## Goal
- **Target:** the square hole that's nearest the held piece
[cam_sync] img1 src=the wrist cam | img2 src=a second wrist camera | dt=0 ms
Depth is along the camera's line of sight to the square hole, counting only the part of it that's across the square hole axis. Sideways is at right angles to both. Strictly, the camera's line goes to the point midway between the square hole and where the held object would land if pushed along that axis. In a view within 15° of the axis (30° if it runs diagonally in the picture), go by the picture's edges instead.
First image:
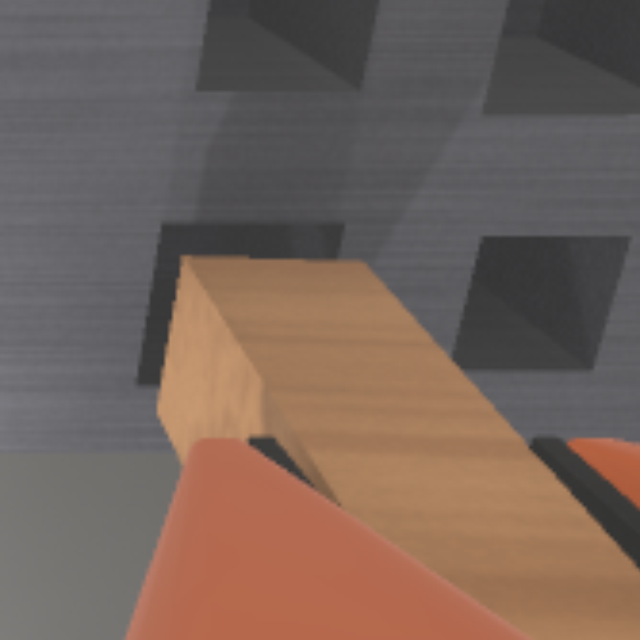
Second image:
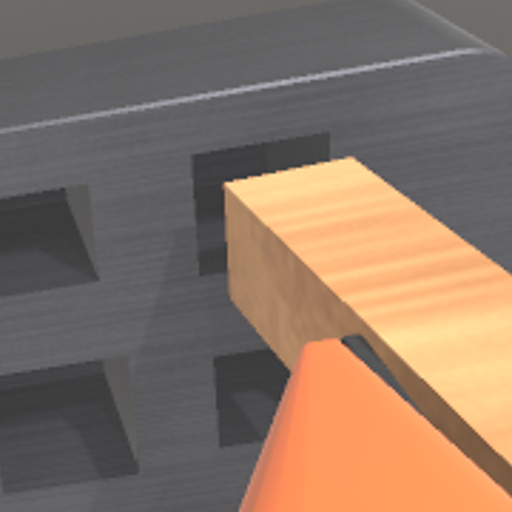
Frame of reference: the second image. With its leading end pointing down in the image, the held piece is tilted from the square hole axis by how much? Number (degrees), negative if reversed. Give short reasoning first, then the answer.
Leading end at [287, 227]
30 mm back along its center line: [407, 341]
If it were straight, that would be at [379, 345]
The difference has a component of 3.9 px up in the image
At about 8.91 px/mm, that's 3.9 / 8.91 = 0.4 mm
Its rear end leans asin(0.4 / 30) = 1° that way, so its leading end points down in the image
Answer: 1
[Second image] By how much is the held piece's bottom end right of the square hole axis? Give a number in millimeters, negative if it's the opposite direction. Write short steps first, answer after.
Leading end at [287, 227], square hole at [262, 205]
Gap along the axis ≈ 7.0 mm
Pushed straight in, it lands at [270, 205]
Its miss has a component of 7.3 px right
Scale that way ≈ 7.85 px/mm
Offset = 7.3 / 7.85 = 0.9 mm
Answer: 0.9
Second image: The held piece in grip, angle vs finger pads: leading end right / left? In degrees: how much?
left, 5 degrees
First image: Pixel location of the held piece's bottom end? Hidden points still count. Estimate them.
[255, 335]
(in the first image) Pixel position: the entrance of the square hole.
[238, 306]
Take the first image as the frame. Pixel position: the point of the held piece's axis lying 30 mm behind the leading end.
[361, 495]
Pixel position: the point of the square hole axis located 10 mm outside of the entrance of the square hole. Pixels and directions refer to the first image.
[277, 349]
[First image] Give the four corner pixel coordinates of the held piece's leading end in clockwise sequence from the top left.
[187, 260], [351, 266], [320, 407], [163, 401]
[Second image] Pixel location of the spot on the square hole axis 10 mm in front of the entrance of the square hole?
[286, 237]
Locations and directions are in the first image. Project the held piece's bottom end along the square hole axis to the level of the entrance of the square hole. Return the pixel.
[228, 305]
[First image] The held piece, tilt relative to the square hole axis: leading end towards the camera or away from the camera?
away
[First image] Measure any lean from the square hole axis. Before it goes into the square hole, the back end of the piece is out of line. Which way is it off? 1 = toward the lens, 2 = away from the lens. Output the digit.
1
